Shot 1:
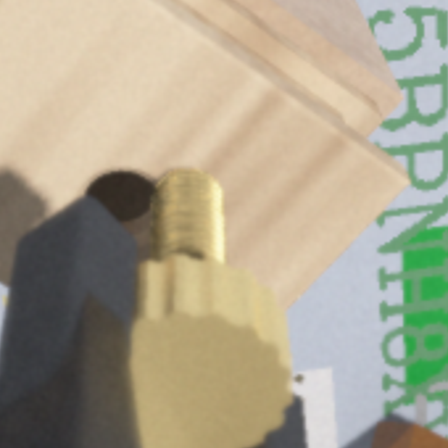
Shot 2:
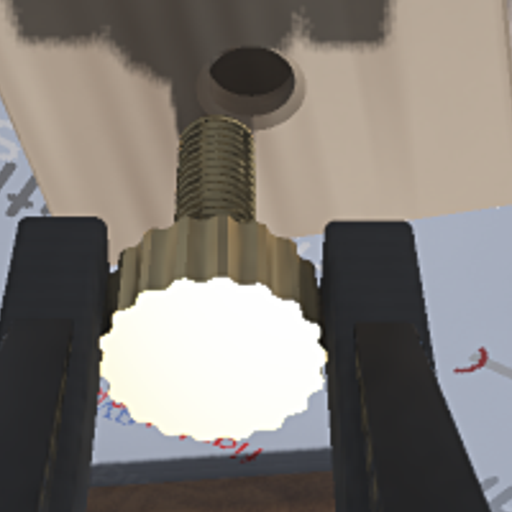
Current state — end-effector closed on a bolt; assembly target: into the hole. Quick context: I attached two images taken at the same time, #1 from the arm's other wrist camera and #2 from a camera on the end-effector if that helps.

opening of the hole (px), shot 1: (121, 209)
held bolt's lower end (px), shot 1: (187, 196)
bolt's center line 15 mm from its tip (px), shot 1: (188, 311)
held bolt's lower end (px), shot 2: (216, 144)
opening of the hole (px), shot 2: (251, 88)
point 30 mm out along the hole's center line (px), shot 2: (255, 409)
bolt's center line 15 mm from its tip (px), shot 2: (214, 273)
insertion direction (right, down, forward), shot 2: [0.00, -0.68, 0.73]
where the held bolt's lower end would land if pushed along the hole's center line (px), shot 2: (217, 141)
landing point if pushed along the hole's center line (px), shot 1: (187, 193)

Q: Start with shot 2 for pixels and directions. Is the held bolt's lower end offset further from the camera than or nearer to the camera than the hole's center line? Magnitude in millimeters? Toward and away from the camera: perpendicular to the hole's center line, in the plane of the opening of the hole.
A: 5.1 mm further

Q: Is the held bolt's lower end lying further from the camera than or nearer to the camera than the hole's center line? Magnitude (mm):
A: 5.1 mm further

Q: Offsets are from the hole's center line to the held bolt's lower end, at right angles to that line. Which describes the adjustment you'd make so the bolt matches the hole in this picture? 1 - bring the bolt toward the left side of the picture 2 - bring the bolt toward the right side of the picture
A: 2

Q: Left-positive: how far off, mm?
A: 2.6 mm

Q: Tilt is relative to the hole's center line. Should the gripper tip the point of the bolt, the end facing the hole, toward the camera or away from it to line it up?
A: Toward the camera

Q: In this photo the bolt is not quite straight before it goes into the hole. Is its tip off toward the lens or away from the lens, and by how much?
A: Away from the lens, 5°
